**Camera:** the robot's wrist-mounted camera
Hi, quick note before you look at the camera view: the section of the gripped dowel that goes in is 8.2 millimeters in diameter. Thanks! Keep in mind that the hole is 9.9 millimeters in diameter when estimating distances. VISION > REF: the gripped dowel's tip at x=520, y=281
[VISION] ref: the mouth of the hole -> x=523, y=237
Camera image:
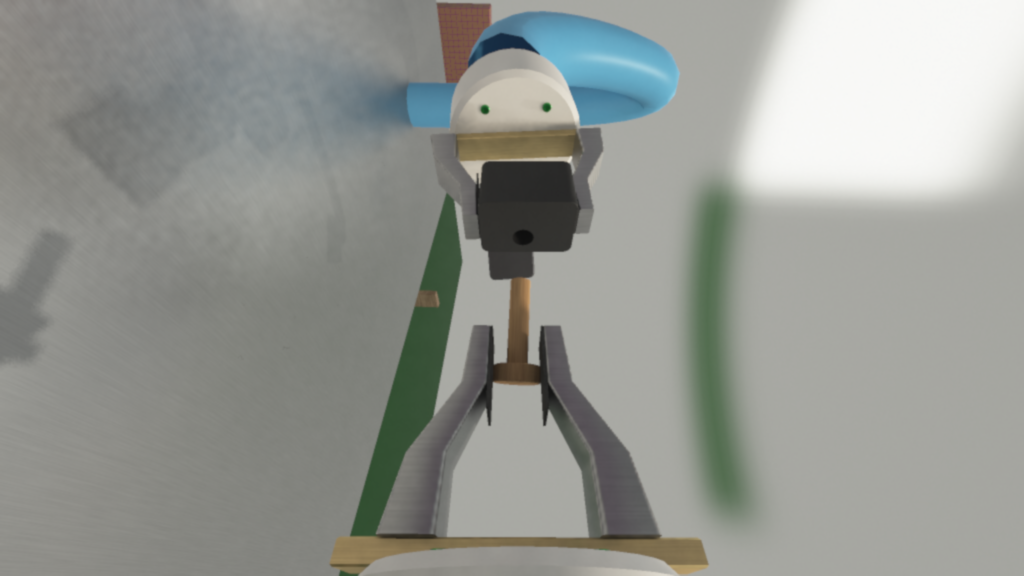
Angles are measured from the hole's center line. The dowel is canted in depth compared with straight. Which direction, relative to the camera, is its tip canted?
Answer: Toward the camera
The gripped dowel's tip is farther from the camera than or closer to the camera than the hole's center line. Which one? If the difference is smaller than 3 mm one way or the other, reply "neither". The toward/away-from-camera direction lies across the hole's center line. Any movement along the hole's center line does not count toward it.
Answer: neither
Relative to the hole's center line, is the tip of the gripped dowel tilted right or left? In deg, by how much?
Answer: Right, 3°
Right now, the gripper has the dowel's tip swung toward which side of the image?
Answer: Right
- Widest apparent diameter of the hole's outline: 21 px
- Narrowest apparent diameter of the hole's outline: 15 px
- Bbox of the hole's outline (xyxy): [512, 229, 533, 245]
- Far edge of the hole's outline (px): x=523, y=245
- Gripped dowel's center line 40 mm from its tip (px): x=516, y=379
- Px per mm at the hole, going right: 2.2
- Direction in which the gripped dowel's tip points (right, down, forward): [0.05, -0.94, 0.34]
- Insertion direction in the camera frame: [0.00, -0.79, 0.62]
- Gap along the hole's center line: 26.1 mm
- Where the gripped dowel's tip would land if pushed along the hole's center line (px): x=519, y=237
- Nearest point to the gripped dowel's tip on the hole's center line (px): x=524, y=281
